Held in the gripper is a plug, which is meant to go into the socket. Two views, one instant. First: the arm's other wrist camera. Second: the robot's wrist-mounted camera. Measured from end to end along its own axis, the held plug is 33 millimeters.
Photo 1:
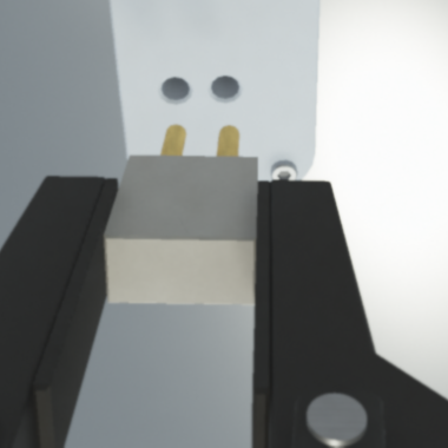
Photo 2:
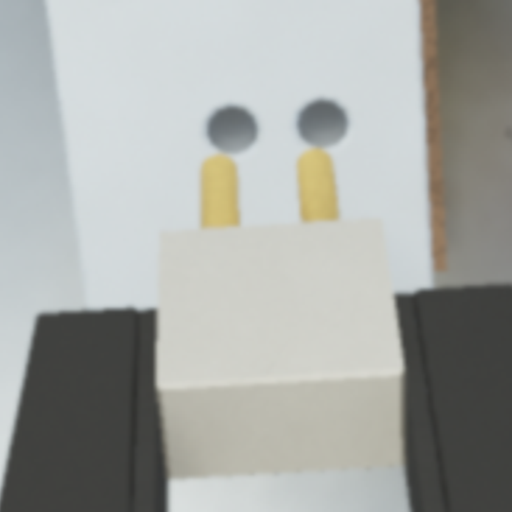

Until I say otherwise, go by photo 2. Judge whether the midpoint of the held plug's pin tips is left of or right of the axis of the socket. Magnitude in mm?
Left, 0.7 mm
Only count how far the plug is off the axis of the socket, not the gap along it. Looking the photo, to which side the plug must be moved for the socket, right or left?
Right
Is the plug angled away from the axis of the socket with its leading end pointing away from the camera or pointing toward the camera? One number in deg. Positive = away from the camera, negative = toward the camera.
-10.8
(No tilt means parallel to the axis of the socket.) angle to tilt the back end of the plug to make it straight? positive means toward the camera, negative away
+10.8°
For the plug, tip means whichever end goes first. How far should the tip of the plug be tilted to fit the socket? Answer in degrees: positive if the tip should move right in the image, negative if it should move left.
+3.7°
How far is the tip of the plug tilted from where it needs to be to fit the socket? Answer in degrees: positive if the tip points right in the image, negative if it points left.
-3.7°
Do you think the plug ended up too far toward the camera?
Yes
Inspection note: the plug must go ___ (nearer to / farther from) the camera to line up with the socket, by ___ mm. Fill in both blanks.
Farther from, 0.7 mm
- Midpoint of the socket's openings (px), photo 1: (200, 89)
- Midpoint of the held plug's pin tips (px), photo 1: (202, 134)
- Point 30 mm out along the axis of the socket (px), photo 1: (193, 227)
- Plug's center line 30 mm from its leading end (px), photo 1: (183, 256)
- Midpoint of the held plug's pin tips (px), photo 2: (266, 166)
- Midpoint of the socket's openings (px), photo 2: (277, 129)
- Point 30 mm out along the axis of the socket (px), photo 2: (270, 278)
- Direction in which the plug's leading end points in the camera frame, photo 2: [-0.02, -0.58, 0.81]
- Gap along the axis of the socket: 10.2 mm
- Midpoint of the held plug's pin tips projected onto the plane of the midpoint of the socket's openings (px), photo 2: (269, 121)
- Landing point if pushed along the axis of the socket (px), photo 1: (204, 93)
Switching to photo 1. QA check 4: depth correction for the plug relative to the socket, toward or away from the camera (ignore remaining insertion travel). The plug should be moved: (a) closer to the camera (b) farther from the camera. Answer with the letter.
a
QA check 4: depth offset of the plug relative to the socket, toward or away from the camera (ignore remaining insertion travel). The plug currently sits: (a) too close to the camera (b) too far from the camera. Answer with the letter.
b
